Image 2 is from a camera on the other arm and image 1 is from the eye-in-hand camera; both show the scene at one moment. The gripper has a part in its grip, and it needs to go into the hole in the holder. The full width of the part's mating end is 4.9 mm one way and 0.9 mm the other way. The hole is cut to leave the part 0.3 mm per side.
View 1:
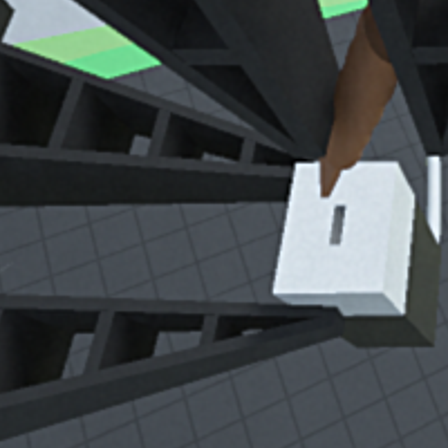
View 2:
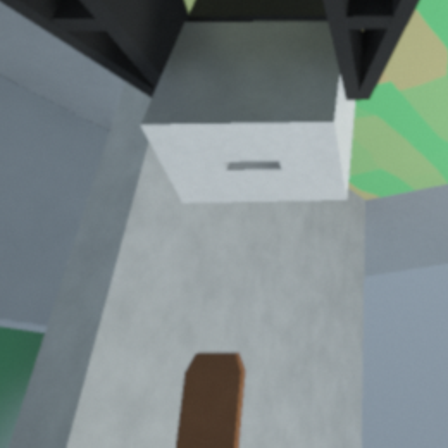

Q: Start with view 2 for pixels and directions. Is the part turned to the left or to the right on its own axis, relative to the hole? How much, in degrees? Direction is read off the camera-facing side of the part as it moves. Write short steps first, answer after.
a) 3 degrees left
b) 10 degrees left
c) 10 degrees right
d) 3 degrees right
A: Across its tip, its midline runs from (197, 353) to (237, 352)
Matched to the hole, that would run from (195, 353) to (238, 352)
So it's rolled about 10° to the left
Answer: b

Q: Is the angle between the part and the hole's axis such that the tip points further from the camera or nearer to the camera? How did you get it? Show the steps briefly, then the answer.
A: If it were straight, the part would be seen about 73° from end-on
It's seen about 96° from end-on
Its tail end leans 96 - 73 = 23° further from the camera, so its tip points nearer to the camera
Answer: Nearer

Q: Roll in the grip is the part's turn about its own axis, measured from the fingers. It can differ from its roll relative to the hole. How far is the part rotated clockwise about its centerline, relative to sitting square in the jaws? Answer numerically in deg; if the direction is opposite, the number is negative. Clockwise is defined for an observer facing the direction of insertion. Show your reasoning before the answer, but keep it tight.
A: Across its tip, its midline runs from (197, 353) to (237, 352)
Square in the fingers, that would run from (195, 353) to (238, 352)
So it's rolled about 11° anticlockwise
Answer: -11

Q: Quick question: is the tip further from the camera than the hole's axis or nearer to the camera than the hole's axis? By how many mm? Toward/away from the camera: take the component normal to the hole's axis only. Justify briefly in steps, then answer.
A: View 2: tip at (217, 352), hole at (252, 165)
View 1: tip at (322, 181), hole at (337, 224)
Let g be the gap along the axis, d the offset away from view 2's camera, and s the offset to the right in view 2
s ≈ 0.6 mm
In view 2 it looks 15.1 mm out along the axis: 0.84 g + 0.54 d = 15.1
In view 1 it looks 4.8 mm out along the axis: 0.41 g - 0.81 d + 0.43 s = 4.8
Solving: g = 16.3 mm, d = 2.6 mm
Answer: 2.6 mm further

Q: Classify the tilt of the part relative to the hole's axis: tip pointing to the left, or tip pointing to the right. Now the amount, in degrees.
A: 8 degrees left

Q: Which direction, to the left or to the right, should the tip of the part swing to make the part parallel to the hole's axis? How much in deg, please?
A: 8 degrees right

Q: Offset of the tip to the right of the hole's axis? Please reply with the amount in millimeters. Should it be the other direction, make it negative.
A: 0.6
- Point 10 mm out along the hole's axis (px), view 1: (314, 199)
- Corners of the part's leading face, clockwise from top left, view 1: (319, 166), (324, 166), (326, 196), (320, 196)
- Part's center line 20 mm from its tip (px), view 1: (355, 106)
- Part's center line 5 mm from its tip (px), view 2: (209, 425)
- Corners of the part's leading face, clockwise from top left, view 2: (195, 353), (199, 352), (239, 352), (235, 353)
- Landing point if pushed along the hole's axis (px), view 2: (255, 180)
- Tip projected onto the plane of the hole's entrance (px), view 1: (358, 226)

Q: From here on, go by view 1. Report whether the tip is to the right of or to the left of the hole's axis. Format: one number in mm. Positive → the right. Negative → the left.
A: 2.7

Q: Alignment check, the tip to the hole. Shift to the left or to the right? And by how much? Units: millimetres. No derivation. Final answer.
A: 2.7 mm left
